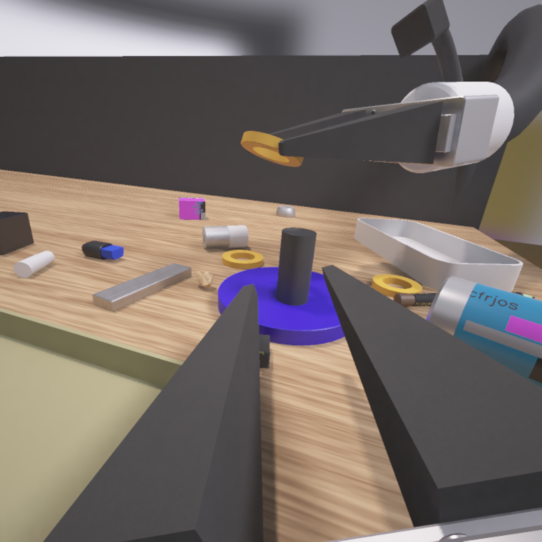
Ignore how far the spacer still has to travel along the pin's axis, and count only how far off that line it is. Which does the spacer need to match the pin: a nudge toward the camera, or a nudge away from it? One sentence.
It needs a nudge toward the camera.

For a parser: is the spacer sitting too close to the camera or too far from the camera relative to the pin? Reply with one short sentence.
It is too far from the camera.

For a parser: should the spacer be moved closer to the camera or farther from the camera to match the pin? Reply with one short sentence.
It should be moved closer to the camera.

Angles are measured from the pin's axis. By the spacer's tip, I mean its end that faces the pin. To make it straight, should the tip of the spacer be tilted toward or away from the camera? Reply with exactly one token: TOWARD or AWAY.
AWAY

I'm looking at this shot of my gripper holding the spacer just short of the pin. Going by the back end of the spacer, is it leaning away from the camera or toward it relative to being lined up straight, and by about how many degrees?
Away from the camera, 13°

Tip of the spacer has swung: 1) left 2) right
1

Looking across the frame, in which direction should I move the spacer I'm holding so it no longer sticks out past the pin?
To the right.

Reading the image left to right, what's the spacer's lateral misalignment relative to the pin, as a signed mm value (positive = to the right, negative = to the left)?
-23.5 mm
